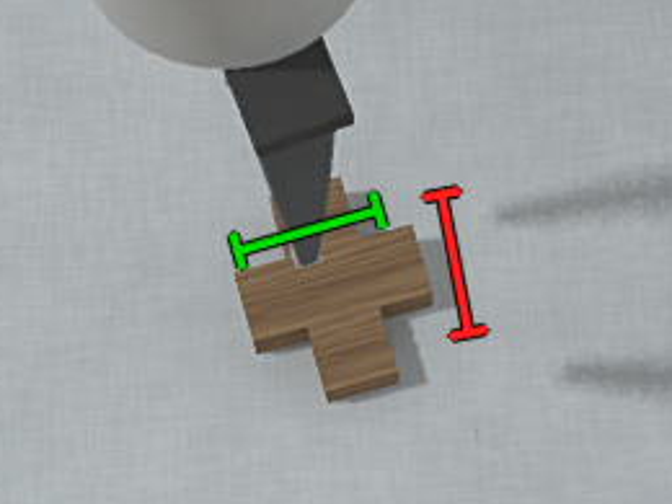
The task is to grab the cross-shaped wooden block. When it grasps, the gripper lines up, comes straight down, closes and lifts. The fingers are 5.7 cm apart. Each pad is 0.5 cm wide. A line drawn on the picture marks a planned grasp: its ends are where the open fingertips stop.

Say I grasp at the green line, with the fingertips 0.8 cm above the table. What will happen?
It's held firmly, and lifts cleanly.
